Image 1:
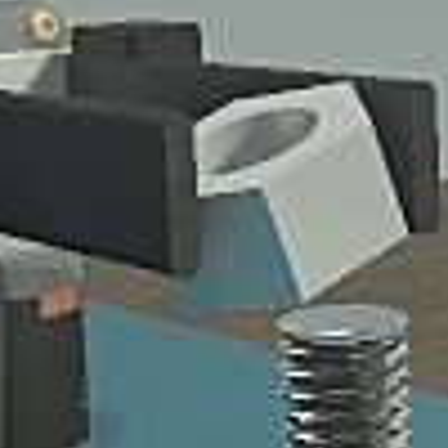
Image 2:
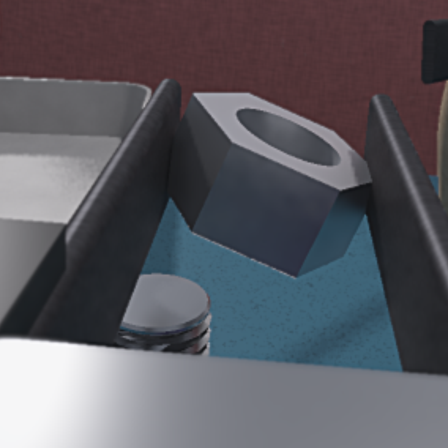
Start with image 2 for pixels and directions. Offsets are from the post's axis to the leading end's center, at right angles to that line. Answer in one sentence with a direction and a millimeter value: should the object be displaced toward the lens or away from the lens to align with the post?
It should be displaced 7.1 mm toward the lens.

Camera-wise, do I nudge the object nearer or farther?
nearer

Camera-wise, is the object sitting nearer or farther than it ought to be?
farther

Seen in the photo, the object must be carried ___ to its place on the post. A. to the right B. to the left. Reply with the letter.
B

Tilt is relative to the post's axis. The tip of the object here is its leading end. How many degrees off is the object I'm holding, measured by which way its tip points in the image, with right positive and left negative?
-20°

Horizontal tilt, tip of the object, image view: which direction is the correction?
Right
